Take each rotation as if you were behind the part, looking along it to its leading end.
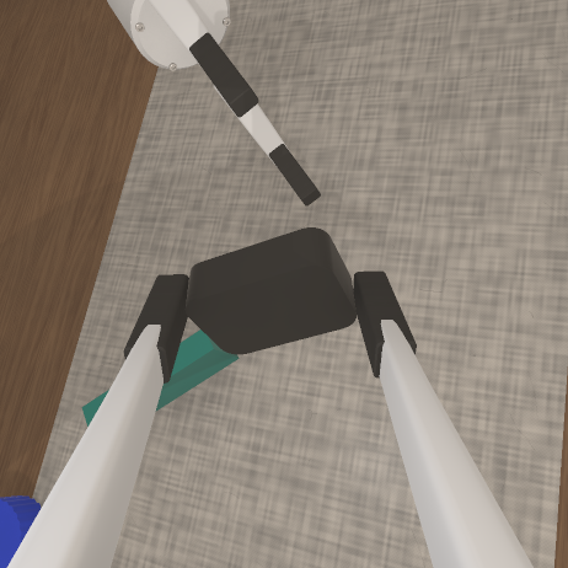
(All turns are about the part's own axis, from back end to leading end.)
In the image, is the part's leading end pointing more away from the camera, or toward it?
away
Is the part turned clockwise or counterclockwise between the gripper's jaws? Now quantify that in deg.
counterclockwise, 24°
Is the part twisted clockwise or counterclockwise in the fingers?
counterclockwise
